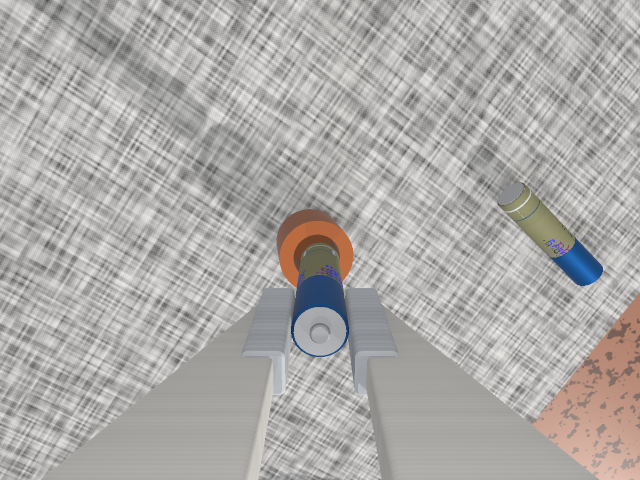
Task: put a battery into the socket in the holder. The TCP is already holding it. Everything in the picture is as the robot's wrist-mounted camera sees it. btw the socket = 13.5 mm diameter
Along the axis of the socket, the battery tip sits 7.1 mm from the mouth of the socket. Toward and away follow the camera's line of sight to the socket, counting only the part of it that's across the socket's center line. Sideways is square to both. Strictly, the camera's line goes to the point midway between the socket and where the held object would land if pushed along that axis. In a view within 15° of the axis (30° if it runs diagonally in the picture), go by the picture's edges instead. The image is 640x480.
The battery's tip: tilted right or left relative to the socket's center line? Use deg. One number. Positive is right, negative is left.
7
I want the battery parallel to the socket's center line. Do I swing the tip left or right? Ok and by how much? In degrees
7 degrees left
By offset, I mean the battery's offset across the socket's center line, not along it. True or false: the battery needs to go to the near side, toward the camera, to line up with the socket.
False
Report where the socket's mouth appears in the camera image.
[316, 257]
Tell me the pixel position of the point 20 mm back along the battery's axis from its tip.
[320, 285]
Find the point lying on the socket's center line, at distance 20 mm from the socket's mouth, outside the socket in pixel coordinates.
[327, 279]
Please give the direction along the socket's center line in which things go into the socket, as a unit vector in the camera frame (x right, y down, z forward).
[-0.14, -0.24, 0.96]
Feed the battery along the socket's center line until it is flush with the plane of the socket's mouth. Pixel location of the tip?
[316, 253]
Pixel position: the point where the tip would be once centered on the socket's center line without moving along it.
[320, 264]
